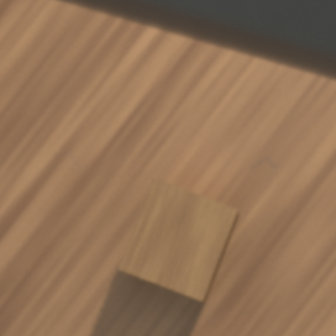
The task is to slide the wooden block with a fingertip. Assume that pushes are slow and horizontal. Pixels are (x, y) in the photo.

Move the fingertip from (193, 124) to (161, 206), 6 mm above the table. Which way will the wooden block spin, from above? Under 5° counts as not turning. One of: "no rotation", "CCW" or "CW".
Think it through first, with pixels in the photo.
In the photo, it goes mostly down.
The center of mass is at (180, 241).
The push's line passes left of the center of mass.
Pushing down, left of the center of mass, turns it counterclockwise.
Answer: CCW
